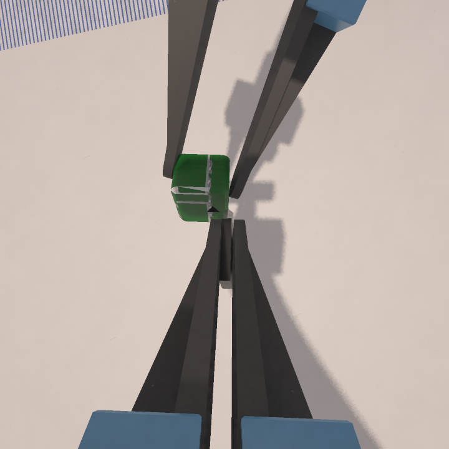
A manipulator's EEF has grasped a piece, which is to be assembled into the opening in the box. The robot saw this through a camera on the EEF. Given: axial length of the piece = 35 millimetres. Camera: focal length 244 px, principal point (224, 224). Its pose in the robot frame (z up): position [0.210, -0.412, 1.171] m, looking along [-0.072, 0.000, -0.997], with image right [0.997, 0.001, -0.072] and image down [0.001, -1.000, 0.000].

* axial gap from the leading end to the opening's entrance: 2 mm
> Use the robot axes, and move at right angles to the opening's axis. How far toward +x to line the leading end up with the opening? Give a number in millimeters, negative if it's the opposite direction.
-8
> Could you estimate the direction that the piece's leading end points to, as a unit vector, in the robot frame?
[0.00, 0.87, -0.49]
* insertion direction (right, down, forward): [0.03, -0.90, 0.44]
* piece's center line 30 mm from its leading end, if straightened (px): (226, 274)
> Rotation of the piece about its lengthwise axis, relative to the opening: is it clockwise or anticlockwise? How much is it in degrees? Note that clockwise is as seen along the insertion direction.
Unclear from this view: probably between 26° clockwise and 20° anticlockwise. A closer look or another angle would help.
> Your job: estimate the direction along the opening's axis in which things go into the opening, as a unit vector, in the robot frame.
[0.00, 0.90, -0.44]
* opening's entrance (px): (213, 210)
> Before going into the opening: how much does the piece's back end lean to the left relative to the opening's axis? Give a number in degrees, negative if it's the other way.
0
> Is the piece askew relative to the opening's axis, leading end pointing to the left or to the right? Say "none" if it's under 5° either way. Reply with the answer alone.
none
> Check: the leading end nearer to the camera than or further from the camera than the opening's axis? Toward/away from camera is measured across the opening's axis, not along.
nearer
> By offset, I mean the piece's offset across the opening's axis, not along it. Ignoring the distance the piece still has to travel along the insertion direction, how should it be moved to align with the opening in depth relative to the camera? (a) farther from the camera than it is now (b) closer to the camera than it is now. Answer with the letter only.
a
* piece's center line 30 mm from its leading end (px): (226, 272)
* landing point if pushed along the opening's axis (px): (228, 207)
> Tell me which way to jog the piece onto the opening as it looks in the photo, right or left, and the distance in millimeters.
Left, 7 millimeters
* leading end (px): (228, 211)
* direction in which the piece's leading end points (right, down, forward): [0.03, -0.87, 0.49]
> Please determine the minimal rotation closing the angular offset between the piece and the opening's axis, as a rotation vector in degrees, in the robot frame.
[3, 0, 0]
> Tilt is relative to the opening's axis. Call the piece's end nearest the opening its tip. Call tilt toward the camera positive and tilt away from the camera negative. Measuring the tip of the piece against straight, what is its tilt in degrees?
-3°
